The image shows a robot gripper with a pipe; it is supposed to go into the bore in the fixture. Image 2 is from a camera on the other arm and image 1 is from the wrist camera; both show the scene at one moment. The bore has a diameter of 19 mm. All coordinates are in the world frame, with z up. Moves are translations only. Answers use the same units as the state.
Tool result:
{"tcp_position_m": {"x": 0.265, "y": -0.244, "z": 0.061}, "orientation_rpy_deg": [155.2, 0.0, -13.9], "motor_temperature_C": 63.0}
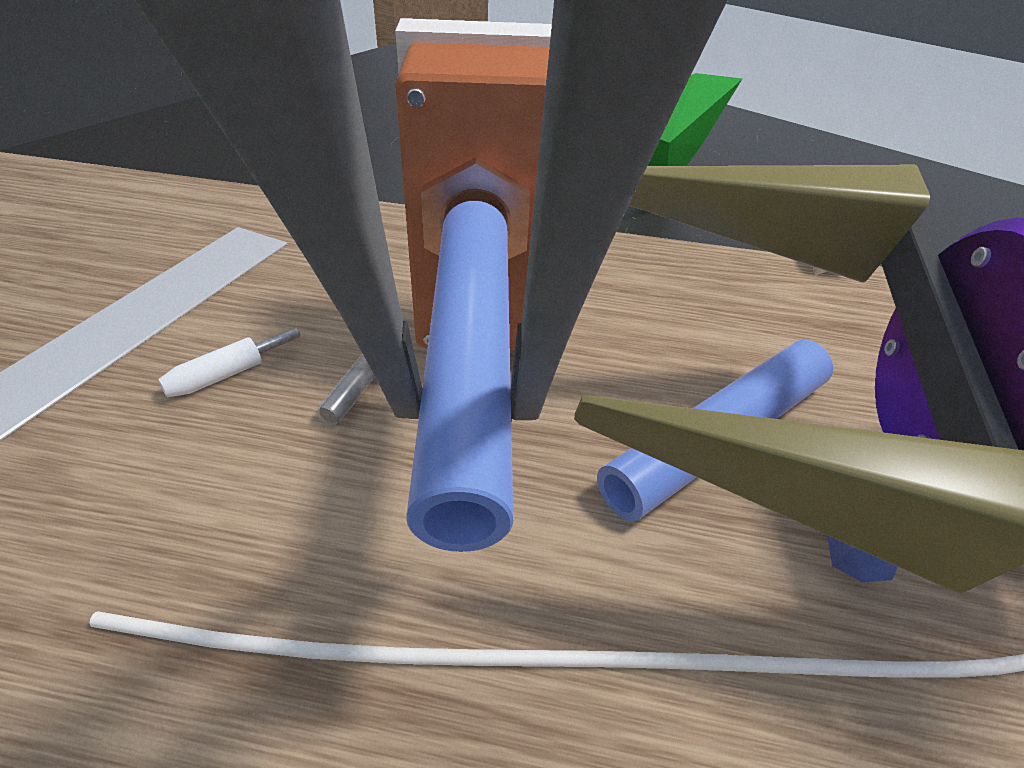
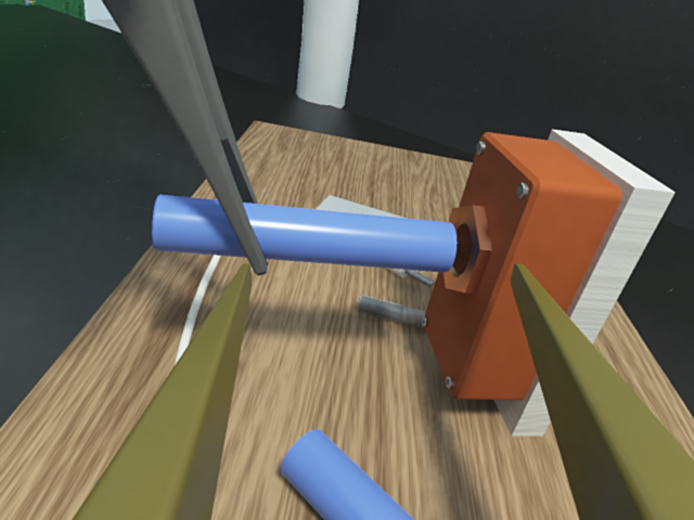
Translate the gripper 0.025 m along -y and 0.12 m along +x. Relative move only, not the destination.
{"x": 0.120, "y": -0.025, "z": 0.000}
